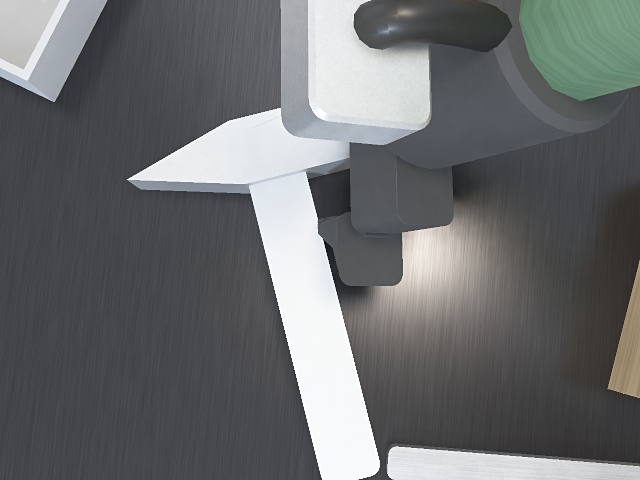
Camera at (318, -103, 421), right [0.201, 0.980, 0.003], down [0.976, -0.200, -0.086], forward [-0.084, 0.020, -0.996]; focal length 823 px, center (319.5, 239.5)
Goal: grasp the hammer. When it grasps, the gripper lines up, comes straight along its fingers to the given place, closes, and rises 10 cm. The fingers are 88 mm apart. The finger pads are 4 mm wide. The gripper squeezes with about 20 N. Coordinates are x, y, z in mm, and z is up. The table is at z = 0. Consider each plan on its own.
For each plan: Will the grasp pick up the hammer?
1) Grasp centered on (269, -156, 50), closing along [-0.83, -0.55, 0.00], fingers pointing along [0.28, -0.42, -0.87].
No
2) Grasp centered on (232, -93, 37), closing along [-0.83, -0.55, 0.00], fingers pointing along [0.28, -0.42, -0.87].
No
